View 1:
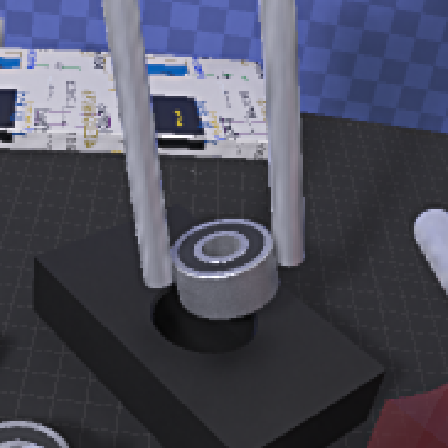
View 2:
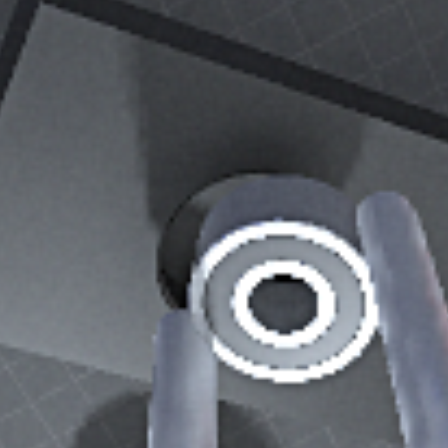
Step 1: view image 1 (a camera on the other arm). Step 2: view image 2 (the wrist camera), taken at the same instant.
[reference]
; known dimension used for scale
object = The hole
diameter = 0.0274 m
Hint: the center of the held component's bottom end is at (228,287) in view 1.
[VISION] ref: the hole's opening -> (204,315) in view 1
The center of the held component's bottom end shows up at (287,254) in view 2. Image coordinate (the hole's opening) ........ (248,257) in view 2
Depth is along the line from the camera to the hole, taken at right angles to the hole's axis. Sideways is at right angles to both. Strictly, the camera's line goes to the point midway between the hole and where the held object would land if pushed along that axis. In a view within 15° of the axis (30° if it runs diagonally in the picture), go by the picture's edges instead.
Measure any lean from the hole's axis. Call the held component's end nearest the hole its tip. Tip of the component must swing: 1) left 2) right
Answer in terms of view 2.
1

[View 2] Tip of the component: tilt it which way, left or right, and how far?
18° to the left

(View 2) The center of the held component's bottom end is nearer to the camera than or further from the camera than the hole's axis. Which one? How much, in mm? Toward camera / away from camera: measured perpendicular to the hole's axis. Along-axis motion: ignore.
2 mm nearer

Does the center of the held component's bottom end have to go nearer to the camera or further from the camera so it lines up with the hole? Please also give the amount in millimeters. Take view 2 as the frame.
2 mm further
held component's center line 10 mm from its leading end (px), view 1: (223,256)
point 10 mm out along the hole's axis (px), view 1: (209,286)
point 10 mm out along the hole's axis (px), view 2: (264,288)
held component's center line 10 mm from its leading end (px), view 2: (284,292)
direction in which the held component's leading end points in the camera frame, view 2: [0.12, -0.43, 0.89]
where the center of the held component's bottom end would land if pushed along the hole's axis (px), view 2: (272,229)
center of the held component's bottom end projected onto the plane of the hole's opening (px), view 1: (223,311)
